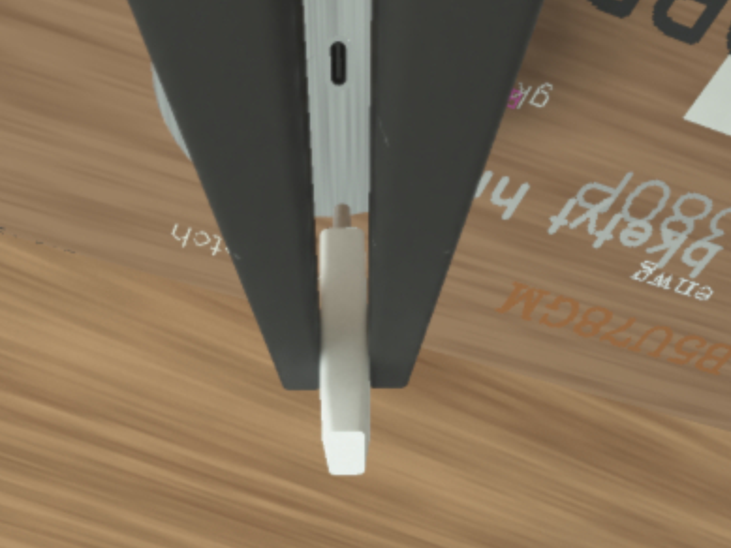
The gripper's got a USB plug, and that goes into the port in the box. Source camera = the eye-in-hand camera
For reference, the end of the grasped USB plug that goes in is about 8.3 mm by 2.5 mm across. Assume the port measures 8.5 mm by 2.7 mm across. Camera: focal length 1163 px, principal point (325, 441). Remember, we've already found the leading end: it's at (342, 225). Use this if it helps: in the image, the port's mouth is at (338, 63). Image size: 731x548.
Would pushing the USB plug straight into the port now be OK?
Yes. It's lined up and straight, so push it straight in.
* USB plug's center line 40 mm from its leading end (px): (346, 434)
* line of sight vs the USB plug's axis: 40°
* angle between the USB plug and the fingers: 73°
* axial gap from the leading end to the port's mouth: 42.0 mm
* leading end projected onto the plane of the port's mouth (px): (338, 63)
